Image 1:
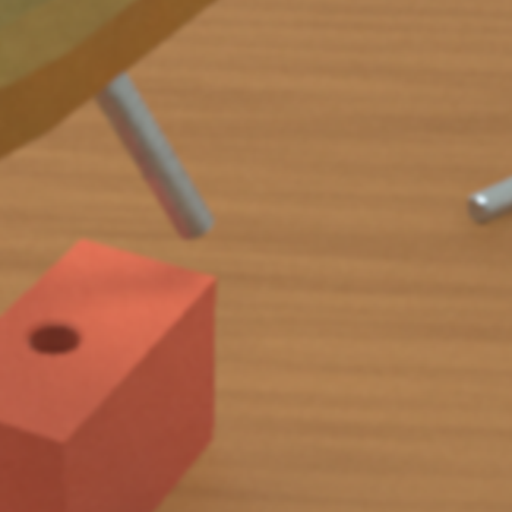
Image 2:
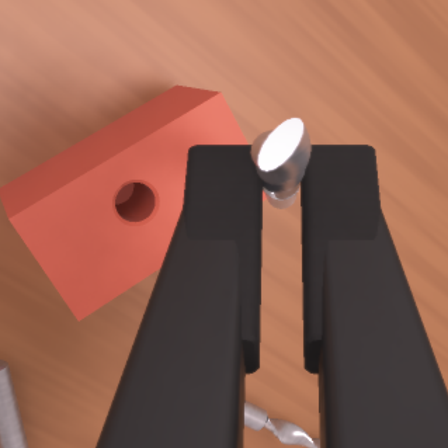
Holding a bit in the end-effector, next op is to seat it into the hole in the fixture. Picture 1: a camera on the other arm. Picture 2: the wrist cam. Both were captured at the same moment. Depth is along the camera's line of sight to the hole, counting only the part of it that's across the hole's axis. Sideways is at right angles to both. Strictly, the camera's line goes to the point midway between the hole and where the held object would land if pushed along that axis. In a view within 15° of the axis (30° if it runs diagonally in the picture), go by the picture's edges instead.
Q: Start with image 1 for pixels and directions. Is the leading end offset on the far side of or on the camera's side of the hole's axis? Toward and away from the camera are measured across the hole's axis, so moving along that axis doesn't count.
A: far side
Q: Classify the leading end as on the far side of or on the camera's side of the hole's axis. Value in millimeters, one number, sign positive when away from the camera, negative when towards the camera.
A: 17
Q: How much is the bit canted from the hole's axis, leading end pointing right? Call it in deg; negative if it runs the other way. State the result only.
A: 28
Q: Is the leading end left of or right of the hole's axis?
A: right
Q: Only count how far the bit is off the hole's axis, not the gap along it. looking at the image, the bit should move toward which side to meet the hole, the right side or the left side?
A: the left side
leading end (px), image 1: (198,229)
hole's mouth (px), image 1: (54,336)
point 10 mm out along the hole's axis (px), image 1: (52,285)
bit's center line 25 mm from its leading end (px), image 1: (127,113)
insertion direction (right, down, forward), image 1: [0.02, 0.84, 0.54]
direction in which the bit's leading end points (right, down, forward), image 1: [0.48, 0.74, 0.47]
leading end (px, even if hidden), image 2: (281,193)
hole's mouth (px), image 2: (136,203)
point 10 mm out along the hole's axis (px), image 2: (147,212)
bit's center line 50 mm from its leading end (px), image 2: (281,173)
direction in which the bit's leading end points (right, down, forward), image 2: [0.00, 0.06, 1.00]
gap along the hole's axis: 9 mm
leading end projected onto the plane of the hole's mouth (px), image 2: (264,186)
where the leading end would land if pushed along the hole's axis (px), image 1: (198,276)
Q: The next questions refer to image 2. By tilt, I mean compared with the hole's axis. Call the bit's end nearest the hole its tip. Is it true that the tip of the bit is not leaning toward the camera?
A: Yes
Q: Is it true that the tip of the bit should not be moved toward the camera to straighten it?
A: No
